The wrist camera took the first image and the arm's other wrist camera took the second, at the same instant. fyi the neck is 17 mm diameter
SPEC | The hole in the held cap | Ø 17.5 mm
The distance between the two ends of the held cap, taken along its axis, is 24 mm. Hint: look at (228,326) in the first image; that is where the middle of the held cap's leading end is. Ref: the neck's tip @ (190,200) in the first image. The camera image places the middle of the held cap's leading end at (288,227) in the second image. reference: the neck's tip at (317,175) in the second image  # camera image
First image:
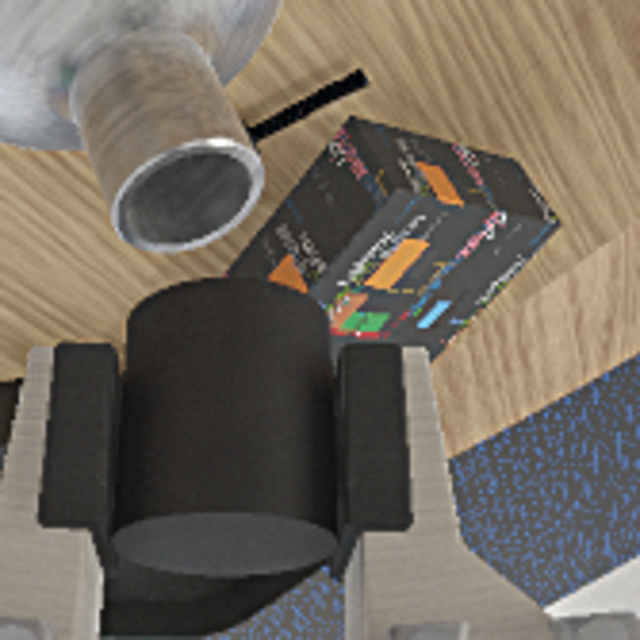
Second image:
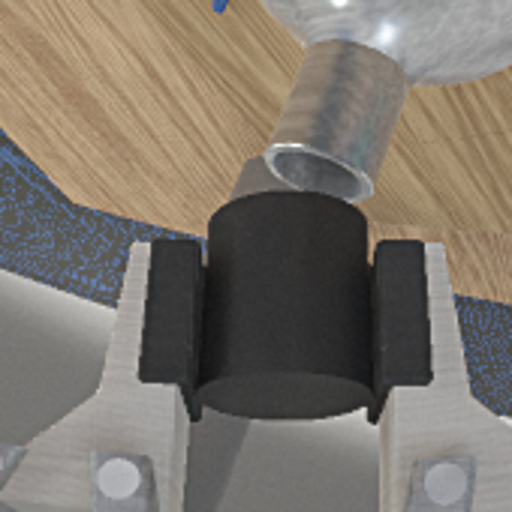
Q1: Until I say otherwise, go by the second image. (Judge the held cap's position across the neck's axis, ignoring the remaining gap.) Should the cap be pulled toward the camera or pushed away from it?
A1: pushed
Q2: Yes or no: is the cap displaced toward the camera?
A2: Yes
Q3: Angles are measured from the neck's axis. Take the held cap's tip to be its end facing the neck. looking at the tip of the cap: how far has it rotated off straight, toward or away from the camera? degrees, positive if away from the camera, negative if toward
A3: +9.7°
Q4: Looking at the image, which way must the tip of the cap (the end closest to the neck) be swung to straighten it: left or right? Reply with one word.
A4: right
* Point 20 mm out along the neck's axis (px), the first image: (256,350)
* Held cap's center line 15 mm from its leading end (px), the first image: (226,460)
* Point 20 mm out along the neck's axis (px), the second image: (267,298)
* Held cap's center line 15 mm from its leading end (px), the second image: (286,331)
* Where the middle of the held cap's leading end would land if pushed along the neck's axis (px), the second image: (317,154)
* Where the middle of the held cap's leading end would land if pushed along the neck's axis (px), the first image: (193,243)
